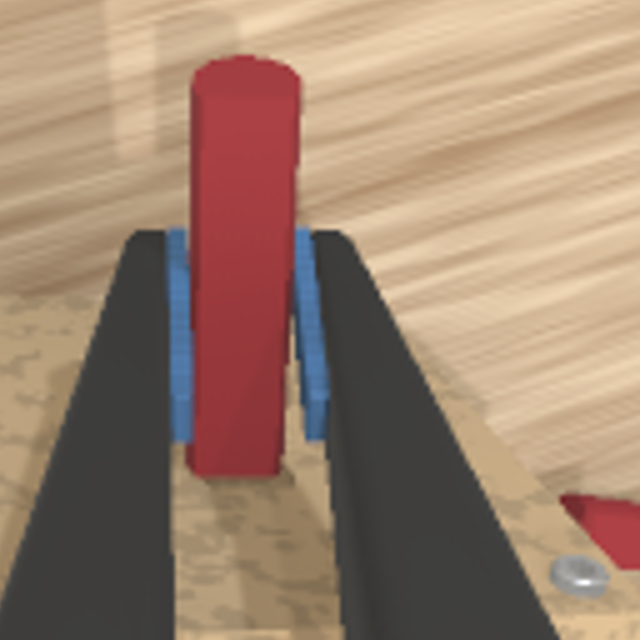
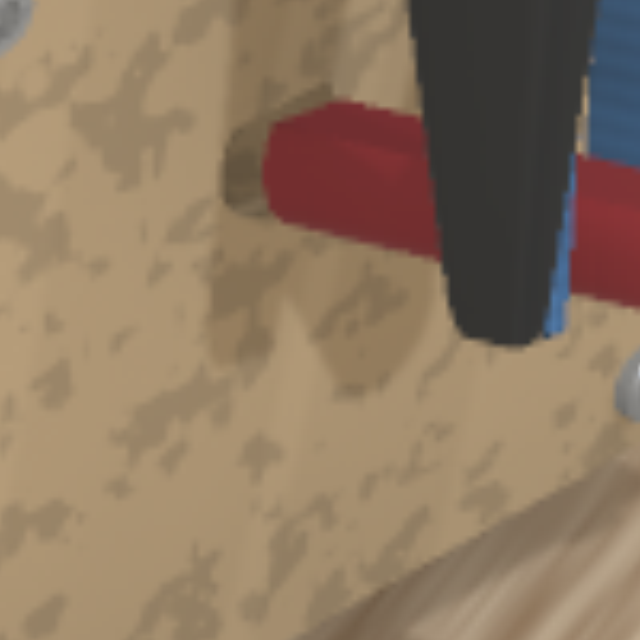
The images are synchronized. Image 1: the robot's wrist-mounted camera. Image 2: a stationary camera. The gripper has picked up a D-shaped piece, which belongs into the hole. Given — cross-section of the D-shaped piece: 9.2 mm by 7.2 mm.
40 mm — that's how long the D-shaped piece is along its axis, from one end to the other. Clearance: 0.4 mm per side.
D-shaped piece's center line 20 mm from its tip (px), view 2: (579, 217)
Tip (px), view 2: (305, 152)
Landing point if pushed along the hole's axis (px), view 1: (232, 471)
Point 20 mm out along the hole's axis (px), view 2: (508, 291)

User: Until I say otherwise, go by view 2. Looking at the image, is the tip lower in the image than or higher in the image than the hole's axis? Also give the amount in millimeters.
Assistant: Higher, 0.6 mm
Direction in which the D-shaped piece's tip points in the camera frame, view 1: [0.00, 0.85, 0.52]
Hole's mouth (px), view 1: (243, 472)

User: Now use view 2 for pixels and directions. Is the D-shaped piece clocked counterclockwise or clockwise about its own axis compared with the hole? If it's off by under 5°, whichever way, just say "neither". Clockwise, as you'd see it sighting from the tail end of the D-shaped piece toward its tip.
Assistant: Clockwise
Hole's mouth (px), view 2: (278, 145)

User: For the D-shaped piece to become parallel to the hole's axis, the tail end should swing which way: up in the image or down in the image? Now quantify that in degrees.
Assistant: Down, 15.9°

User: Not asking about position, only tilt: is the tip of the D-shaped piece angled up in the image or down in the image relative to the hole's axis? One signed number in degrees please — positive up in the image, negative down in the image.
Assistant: -15.9
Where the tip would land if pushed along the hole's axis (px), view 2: (290, 142)
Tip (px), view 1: (234, 459)
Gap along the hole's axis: 1.3 mm
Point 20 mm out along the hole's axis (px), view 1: (281, 278)
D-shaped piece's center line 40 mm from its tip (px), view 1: (246, 87)

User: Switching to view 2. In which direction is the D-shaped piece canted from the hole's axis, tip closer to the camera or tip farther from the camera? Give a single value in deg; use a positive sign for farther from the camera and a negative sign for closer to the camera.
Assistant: -1.3

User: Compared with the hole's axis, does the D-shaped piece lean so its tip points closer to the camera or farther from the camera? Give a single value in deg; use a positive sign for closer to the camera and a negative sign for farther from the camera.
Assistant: 1.3

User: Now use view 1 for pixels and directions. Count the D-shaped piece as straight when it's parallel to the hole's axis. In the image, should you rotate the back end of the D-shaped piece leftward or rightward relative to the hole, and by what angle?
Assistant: Rightward, 6.8°
